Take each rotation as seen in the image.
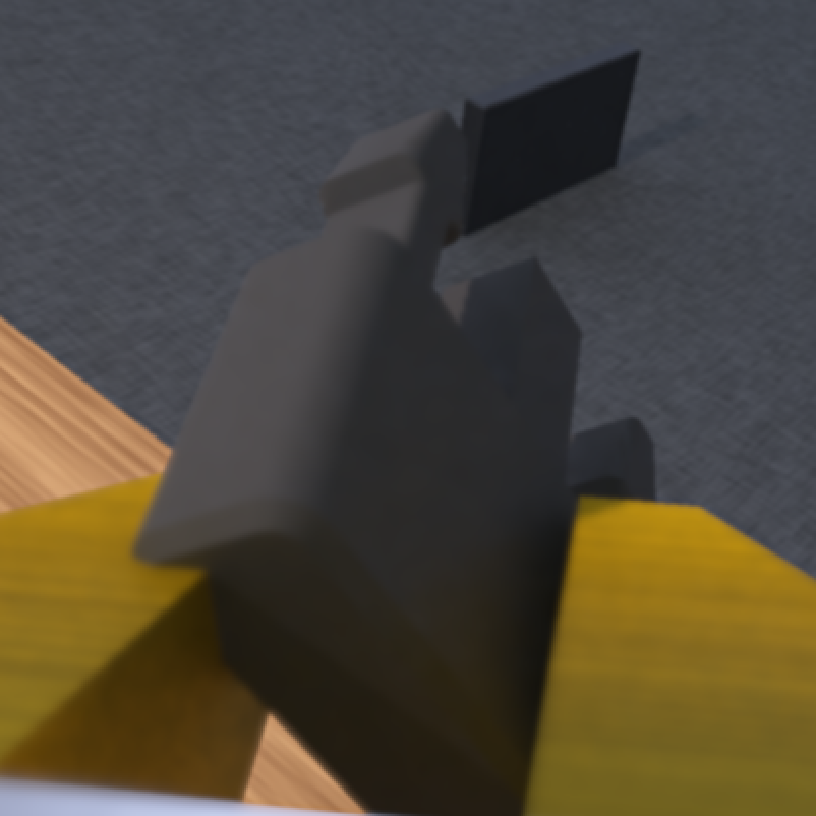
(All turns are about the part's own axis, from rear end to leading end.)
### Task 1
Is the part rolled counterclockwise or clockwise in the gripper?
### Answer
Counterclockwise
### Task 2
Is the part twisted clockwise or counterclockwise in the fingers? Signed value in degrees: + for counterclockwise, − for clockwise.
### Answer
28.6
